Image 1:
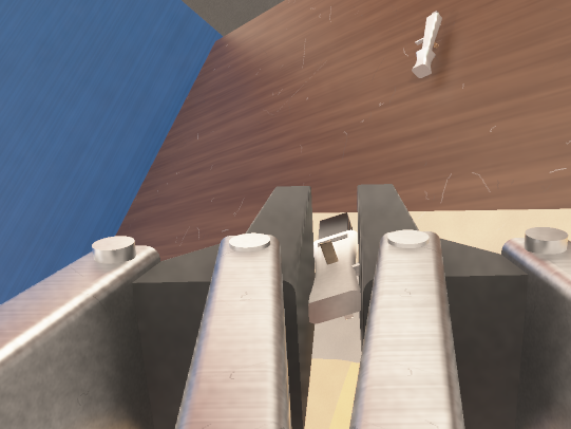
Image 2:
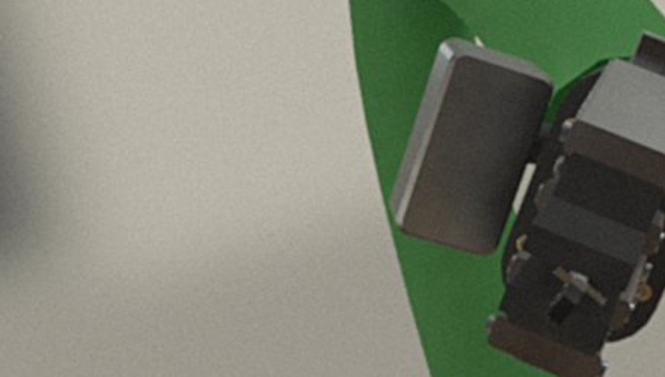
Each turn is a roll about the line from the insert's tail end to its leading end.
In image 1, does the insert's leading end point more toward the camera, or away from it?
away

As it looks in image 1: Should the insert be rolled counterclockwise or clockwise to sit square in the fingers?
clockwise

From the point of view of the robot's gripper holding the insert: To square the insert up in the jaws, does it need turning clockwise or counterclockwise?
clockwise
